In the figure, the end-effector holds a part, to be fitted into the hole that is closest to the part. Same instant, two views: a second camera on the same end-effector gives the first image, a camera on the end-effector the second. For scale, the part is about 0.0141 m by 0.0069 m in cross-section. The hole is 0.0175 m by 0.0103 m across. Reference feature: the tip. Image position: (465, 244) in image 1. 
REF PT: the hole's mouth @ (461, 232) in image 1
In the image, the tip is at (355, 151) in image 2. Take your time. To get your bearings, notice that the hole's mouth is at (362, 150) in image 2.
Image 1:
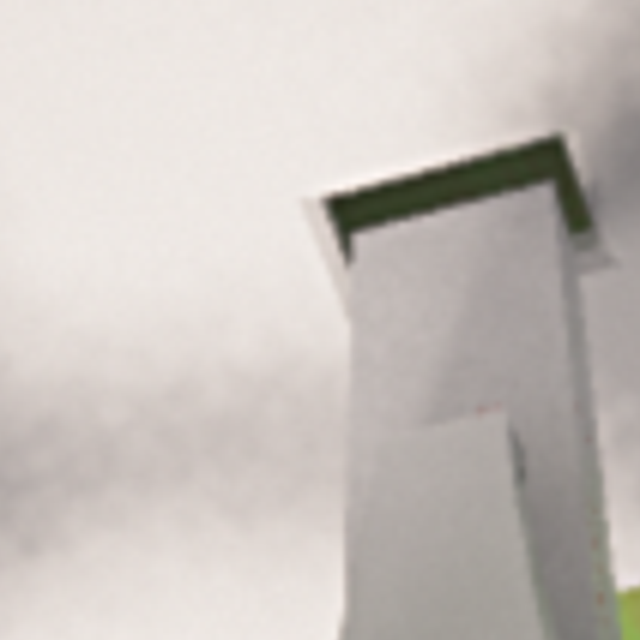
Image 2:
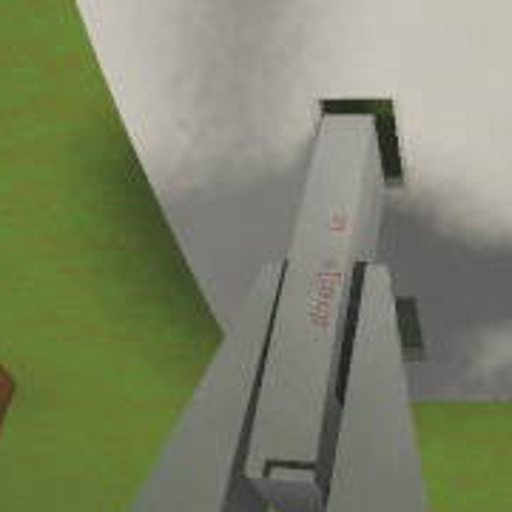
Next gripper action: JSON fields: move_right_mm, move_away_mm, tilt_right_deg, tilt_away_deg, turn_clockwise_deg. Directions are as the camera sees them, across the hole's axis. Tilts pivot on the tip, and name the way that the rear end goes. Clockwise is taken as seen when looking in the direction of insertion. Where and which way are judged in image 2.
{"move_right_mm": 0.9, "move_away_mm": -0.2, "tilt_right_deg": 0, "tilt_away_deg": 0, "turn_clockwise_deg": 0}
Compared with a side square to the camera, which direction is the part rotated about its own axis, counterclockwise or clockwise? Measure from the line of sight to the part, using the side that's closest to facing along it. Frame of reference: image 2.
Counterclockwise
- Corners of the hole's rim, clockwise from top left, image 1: (317, 207), (564, 142), (603, 257), (362, 319)
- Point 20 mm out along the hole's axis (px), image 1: (470, 465)
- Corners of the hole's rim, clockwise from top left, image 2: (316, 104), (391, 103), (403, 192), (336, 192)
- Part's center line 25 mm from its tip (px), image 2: (328, 298)
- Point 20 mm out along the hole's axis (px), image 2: (341, 263)
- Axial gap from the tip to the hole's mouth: 0.2 mm
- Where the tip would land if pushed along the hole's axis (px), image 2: (355, 150)
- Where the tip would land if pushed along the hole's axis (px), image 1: (465, 242)
